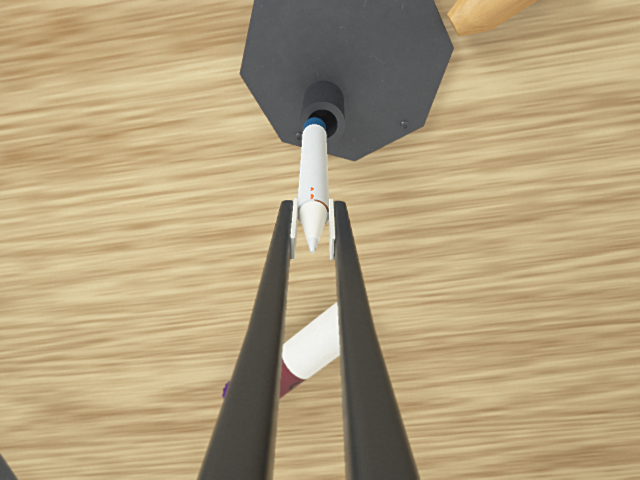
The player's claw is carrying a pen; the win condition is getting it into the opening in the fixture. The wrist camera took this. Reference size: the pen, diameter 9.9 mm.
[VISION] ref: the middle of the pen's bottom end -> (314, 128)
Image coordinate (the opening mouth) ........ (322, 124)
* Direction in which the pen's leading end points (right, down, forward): [0.00, -0.49, 0.87]
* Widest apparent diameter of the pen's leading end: 18 px
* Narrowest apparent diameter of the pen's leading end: 18 px
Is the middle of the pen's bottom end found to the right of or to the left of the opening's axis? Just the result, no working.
Left
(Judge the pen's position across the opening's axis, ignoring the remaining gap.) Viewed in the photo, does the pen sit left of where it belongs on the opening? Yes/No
Yes
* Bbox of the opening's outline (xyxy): [306, 109, 337, 139]
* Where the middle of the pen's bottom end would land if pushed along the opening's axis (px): (315, 121)
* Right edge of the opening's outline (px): (337, 125)
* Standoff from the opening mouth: 0.95 cm
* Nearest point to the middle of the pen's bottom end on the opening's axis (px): (321, 131)
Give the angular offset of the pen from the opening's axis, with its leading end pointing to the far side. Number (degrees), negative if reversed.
1
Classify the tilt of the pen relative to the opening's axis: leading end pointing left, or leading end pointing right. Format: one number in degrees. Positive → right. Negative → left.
-1
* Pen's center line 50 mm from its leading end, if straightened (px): (310, 174)
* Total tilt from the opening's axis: 2 degrees
